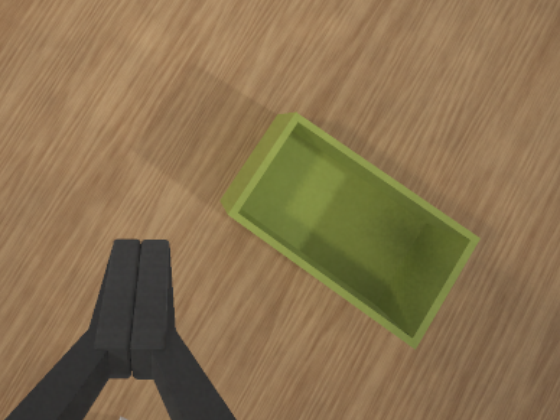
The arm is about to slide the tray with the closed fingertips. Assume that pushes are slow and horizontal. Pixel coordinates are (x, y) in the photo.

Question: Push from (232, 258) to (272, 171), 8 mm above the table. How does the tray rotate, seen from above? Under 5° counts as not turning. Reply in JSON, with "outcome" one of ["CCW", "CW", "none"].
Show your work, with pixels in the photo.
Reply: In the photo, it goes mostly up.
The center of mass is at (334, 215). Projected to the push's height, it's at (329, 212).
The push's line passes left of the center of mass.
Pushing up, left of the center of mass, turns it clockwise.
Answer: {"outcome": "CW"}
